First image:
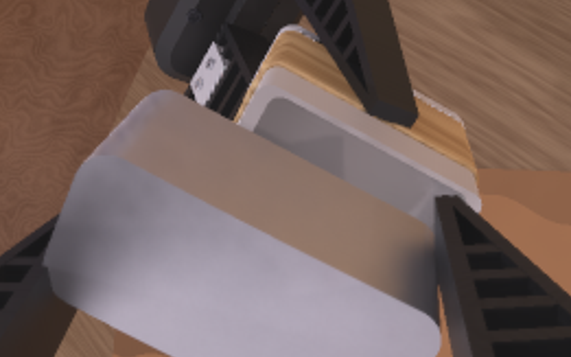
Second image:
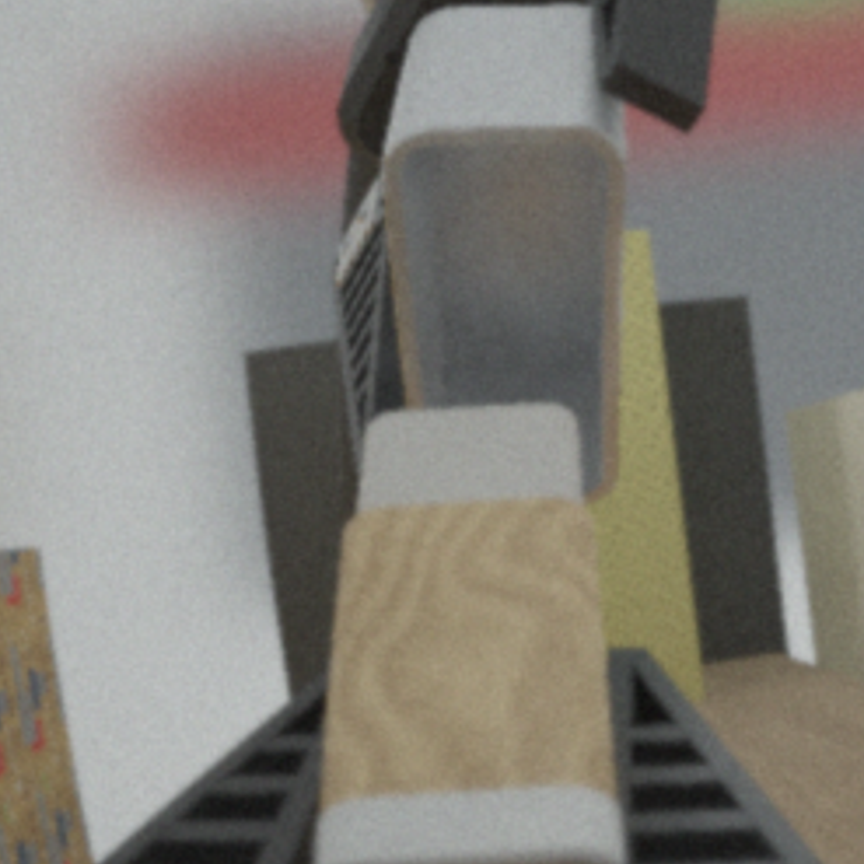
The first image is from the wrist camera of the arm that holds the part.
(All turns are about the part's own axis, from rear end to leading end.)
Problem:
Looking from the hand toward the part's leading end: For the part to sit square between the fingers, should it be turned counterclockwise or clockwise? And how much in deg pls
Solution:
Counterclockwise, 30°
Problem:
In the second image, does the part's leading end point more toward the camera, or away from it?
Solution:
Toward
